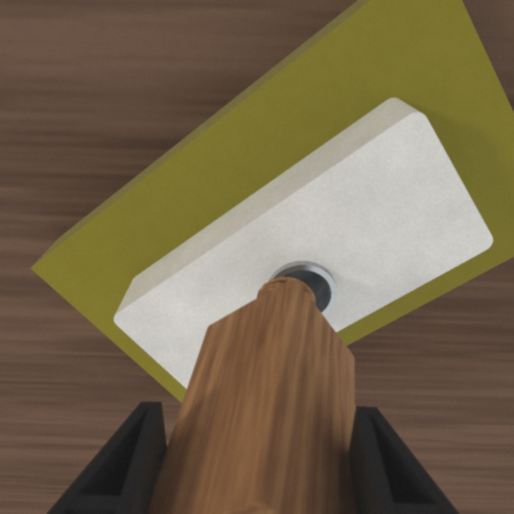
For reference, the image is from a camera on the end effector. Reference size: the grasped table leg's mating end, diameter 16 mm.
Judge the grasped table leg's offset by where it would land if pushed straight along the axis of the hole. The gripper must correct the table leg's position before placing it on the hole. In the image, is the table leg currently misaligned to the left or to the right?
To the left

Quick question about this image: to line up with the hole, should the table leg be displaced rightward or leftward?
It should be displaced rightward.

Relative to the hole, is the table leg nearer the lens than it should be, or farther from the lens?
Nearer

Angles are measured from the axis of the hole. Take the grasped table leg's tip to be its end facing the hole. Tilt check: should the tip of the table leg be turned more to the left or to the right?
left

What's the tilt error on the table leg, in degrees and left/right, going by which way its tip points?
6.6° right

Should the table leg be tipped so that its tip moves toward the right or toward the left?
Its tip should move toward the left.

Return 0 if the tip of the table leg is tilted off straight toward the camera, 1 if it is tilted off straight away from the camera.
1
